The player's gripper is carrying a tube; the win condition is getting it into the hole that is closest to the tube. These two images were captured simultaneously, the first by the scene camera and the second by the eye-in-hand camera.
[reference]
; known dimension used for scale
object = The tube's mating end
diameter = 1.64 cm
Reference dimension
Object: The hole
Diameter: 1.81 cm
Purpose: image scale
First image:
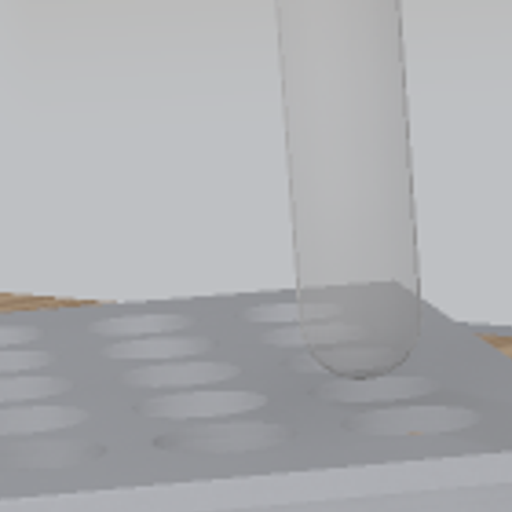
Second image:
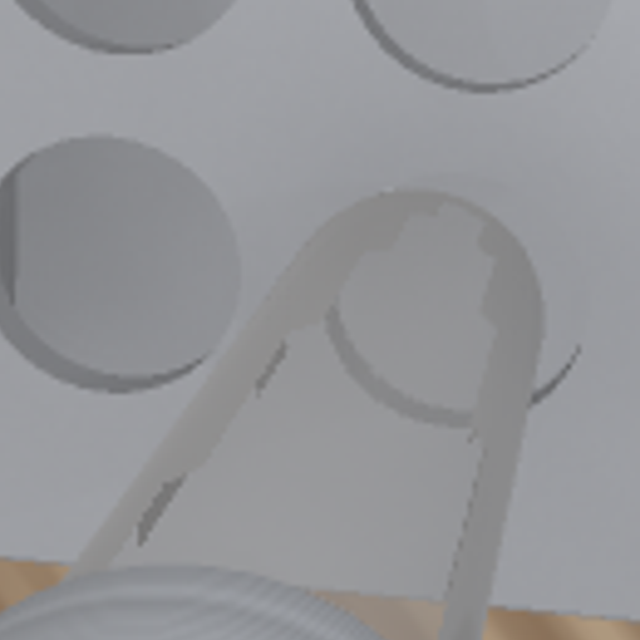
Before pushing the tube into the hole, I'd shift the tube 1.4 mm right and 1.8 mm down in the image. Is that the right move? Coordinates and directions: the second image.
No. Swing the tube's tail end 4° left, pivoting on its leading end. Then make that move, and slide it straight in.
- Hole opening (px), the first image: (375, 388)
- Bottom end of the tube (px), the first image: (364, 378)
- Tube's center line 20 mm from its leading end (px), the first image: (354, 228)
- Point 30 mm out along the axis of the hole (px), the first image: (362, 165)
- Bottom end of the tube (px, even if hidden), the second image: (428, 284)
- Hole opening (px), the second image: (455, 302)
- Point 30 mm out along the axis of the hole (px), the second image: (361, 458)
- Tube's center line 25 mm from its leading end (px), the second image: (375, 407)
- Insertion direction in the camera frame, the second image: [0.00, -0.22, 0.97]
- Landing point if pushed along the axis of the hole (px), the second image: (433, 277)
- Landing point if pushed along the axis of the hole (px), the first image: (365, 391)
